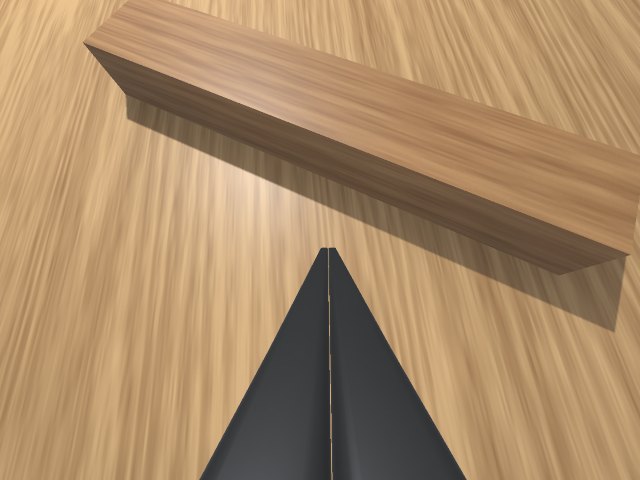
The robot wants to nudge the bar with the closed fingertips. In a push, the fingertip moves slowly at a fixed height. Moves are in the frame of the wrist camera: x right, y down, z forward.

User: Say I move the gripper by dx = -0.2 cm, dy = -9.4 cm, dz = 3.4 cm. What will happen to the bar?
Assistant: It slides along with almost no turn.
